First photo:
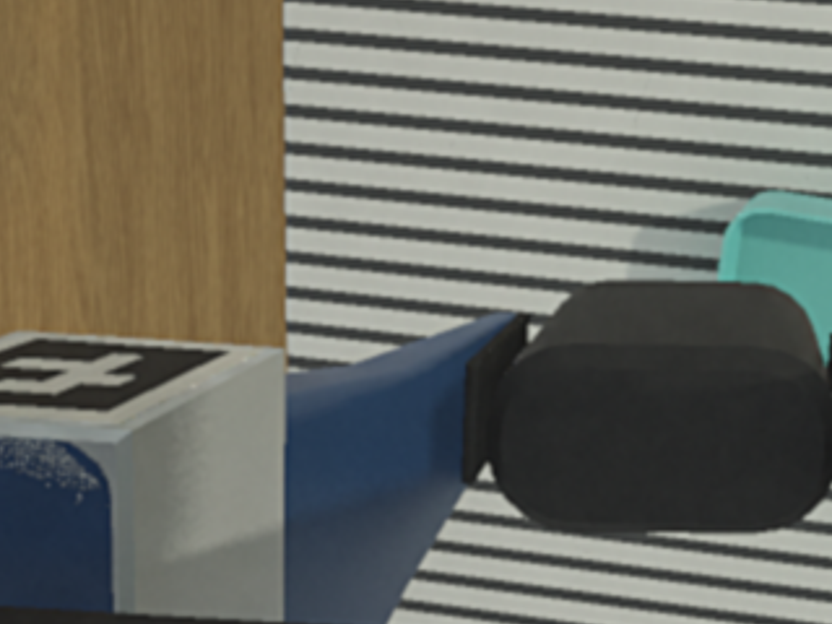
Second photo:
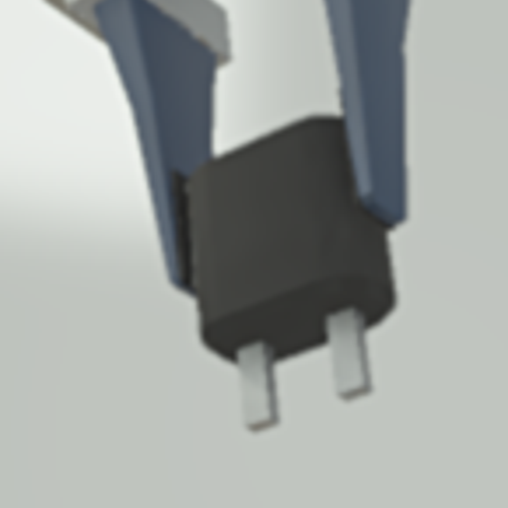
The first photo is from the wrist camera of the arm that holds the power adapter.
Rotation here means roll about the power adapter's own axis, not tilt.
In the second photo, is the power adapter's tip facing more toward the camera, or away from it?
toward
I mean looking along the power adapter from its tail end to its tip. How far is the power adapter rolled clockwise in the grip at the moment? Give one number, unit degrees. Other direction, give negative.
-3
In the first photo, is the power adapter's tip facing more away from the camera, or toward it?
away
